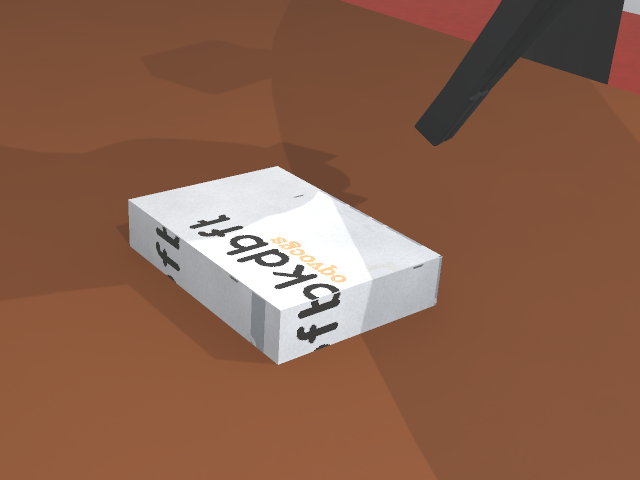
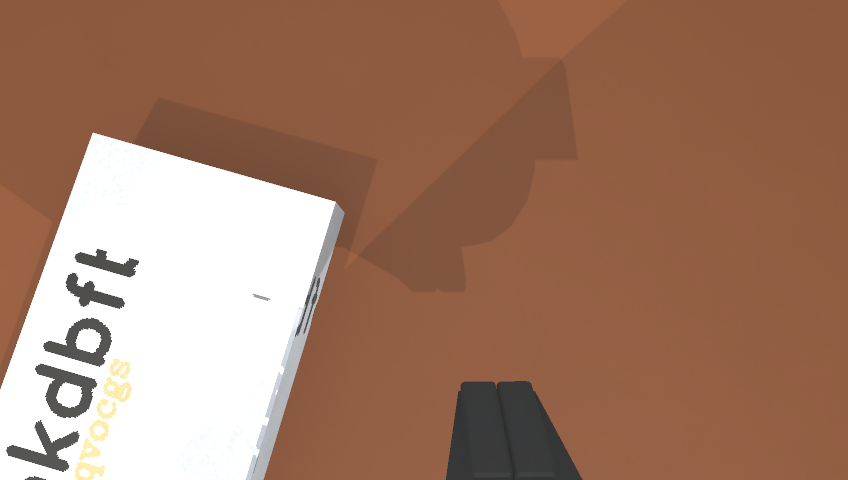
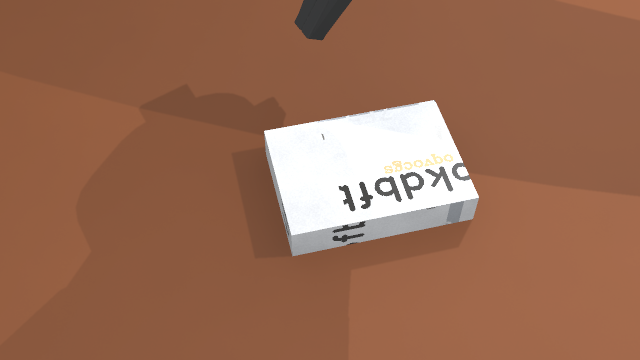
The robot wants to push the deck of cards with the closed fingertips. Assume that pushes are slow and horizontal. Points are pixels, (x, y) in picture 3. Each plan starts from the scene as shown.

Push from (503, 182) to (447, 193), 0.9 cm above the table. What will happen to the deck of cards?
It slides, and turns clockwise by about 5° (seen from above).

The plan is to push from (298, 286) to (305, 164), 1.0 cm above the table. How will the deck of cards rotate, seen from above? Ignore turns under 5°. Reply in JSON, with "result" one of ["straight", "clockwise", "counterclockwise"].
{"result": "clockwise"}

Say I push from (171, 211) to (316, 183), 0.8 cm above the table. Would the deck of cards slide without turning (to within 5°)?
Yes.

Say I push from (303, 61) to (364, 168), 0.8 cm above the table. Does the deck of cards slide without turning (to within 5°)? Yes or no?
Yes

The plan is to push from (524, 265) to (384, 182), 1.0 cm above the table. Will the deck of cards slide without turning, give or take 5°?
No.

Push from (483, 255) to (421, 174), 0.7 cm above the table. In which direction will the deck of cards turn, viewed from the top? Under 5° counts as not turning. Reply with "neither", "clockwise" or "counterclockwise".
counterclockwise

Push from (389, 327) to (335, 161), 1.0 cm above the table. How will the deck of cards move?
It slides, and turns clockwise by about 25° (seen from above).

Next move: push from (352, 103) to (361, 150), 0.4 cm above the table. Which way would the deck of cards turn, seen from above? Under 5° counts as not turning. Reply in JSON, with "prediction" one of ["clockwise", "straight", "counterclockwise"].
{"prediction": "straight"}

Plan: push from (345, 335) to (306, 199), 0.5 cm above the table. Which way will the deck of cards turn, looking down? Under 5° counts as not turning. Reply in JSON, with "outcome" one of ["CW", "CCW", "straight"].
{"outcome": "CW"}

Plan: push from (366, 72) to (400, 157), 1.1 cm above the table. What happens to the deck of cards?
It slides, and turns clockwise by about 25° (seen from above).
